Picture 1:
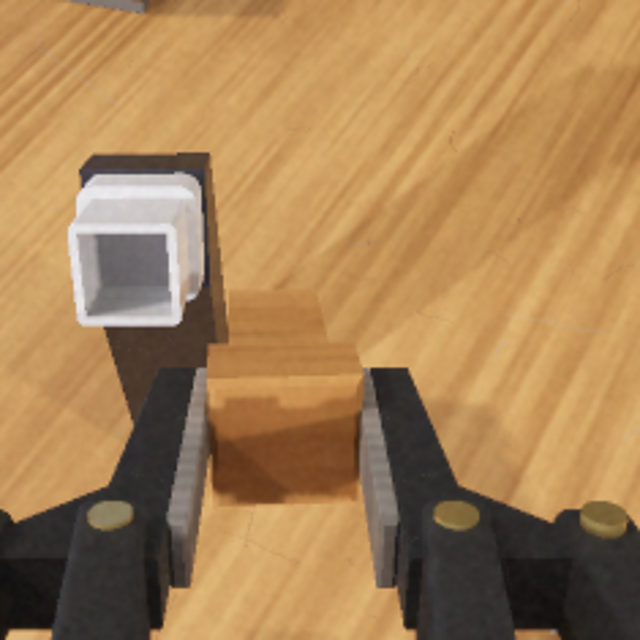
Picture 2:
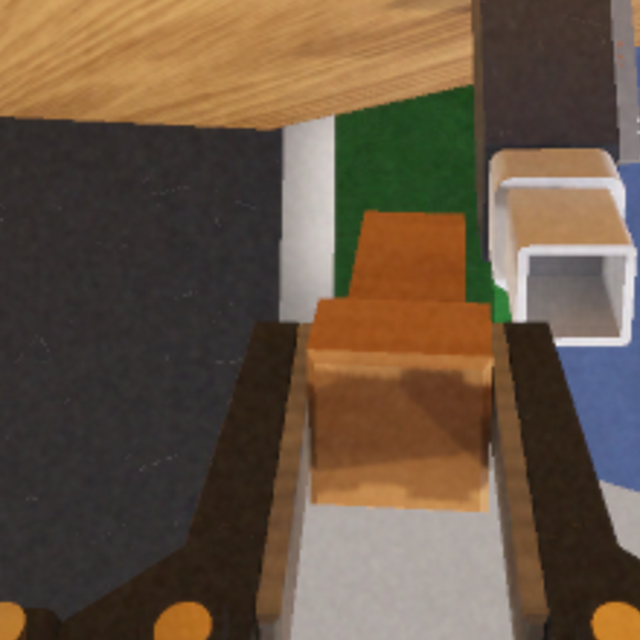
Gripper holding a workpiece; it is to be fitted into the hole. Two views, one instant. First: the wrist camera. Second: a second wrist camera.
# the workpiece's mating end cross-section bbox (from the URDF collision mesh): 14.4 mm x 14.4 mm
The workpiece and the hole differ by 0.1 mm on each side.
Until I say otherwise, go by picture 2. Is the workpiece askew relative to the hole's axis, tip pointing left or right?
right
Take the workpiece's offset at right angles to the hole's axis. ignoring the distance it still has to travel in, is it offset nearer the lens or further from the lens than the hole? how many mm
nearer the lens, 12.3 mm
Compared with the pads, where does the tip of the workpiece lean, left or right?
right
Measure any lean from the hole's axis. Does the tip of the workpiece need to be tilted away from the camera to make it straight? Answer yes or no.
no
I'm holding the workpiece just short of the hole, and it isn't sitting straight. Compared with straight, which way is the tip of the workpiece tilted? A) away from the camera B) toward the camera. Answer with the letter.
A
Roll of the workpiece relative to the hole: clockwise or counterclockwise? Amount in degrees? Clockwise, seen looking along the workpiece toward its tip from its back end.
clockwise, 1°
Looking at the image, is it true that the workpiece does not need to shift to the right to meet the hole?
No
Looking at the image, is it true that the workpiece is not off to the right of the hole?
Yes
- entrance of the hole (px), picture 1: (125, 276)
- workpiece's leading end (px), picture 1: (272, 329)
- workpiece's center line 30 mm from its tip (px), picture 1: (283, 420)
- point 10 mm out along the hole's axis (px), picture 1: (115, 297)
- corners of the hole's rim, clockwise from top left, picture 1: (76, 233), (166, 232), (172, 317), (85, 317)
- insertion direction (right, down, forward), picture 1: [0.00, -0.45, 0.89]
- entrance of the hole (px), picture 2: (575, 296)
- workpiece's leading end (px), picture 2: (414, 257)
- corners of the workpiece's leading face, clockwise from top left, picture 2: (364, 211), (464, 214), (463, 302), (365, 299)
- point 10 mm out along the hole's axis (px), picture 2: (587, 340)
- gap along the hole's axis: 0.0025 m
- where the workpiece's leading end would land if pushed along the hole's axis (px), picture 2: (414, 247)
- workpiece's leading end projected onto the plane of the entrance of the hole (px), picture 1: (272, 323)
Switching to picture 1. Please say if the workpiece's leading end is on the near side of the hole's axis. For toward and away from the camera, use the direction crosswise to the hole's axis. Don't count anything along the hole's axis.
no
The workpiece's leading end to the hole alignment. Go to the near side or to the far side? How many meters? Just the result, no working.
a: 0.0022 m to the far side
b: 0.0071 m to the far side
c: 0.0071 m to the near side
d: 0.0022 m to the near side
d
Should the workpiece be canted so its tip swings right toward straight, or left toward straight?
Right
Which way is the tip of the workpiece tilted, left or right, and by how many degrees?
Left, 4 degrees
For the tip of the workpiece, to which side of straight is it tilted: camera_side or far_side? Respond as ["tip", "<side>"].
["tip", "camera_side"]
